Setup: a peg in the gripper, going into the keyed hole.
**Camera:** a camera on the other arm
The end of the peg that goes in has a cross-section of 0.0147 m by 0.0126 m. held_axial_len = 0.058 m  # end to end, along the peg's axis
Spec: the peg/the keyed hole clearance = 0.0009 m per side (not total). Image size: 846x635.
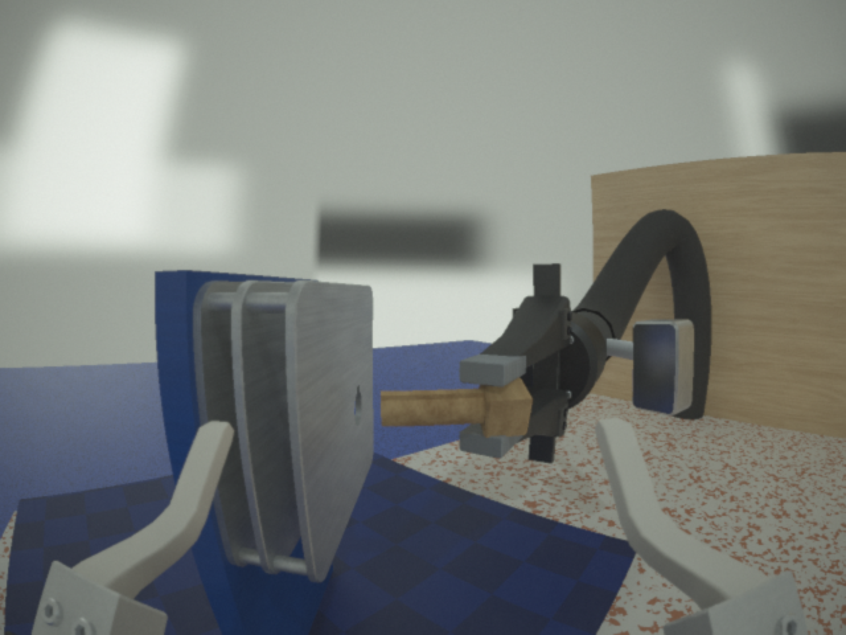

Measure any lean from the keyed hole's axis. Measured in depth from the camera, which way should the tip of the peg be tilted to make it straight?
Away from the camera
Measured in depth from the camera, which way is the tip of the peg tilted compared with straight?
Toward the camera
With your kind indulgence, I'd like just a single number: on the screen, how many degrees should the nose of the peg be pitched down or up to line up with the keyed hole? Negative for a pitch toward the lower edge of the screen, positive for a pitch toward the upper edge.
+4°
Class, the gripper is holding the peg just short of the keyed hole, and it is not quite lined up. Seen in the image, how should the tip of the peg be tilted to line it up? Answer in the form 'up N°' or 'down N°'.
up 4°
